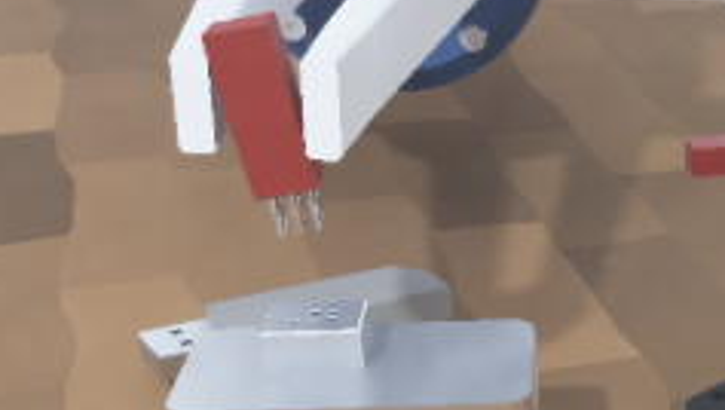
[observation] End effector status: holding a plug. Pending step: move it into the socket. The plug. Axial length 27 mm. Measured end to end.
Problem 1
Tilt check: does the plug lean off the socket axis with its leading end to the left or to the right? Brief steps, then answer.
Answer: Leading end at (303, 229)
20 mm back along its center line: (255, 79)
If it were straight, that would be at (281, 76)
The difference has a component of 26.0 px to the left
At about 8.02 px/mm, that's 26.0 / 8.02 = 3.2 mm
Its top leans asin(3.2 / 20) = 9° that way, so its leading end points to the right
Answer: right
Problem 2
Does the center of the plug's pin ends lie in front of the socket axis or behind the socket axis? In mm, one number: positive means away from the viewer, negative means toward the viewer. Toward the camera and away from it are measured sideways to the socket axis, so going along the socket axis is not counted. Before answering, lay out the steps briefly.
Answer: Leading end at (303, 229), socket at (313, 316)
Gap along the axis ≈ 12.7 mm
Pushed straight in, it lands at (315, 318)
Its miss has a component of 2.6 px toward the viewer
Scale that way ≈ 2.68 px/mm
Offset = 2.6 / 2.68 = 1.0 mm
Answer: -1.0
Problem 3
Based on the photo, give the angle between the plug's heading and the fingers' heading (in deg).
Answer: 91
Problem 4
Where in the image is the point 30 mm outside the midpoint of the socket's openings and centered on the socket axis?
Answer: (282, 95)
